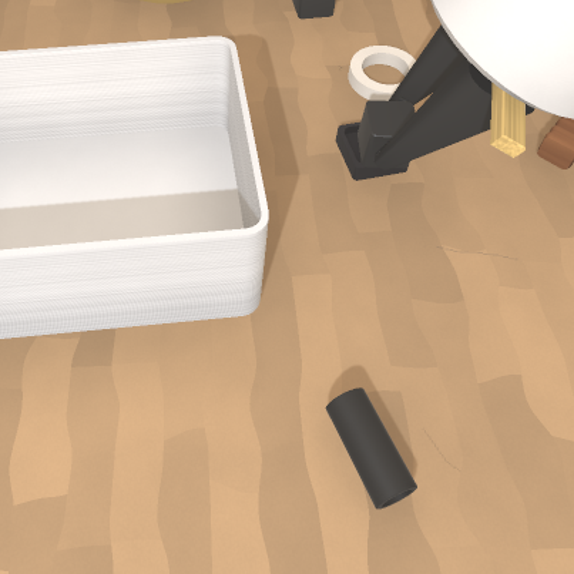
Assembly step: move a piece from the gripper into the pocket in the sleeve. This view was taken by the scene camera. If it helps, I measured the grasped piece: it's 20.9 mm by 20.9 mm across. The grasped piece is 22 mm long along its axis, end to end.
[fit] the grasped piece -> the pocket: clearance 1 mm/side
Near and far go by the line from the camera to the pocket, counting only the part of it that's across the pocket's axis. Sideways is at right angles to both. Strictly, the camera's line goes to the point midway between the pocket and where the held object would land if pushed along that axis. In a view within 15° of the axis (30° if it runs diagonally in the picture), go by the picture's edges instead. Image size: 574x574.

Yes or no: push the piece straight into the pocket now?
No. Twist the piece 14 deg counterclockwise, as seen from its top. Move the piece 4.4 mm left and 4.0 mm away from the camera. Then push it straight in.
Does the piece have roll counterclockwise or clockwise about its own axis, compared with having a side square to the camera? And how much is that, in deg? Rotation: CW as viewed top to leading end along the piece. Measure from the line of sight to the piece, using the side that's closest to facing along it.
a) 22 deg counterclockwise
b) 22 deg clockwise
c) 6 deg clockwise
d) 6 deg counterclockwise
a
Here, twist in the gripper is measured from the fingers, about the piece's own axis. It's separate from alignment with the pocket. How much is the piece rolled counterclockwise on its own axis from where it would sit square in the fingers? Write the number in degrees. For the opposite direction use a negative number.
15
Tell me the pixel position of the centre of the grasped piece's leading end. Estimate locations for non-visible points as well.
(382, 150)
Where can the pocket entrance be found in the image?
(373, 142)
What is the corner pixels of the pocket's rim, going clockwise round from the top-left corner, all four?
(342, 128), (387, 120), (407, 156), (359, 165)
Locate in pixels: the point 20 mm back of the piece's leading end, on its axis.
(391, 121)
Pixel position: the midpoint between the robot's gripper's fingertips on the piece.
(384, 137)
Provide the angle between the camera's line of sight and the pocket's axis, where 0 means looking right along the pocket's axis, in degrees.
43 deg
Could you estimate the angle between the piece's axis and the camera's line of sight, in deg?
40 deg
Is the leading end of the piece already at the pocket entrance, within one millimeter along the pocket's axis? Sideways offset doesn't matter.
yes
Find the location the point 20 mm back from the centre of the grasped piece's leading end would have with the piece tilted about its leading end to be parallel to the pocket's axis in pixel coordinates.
(390, 120)
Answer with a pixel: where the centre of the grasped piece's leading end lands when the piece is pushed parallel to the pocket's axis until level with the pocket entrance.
(381, 151)
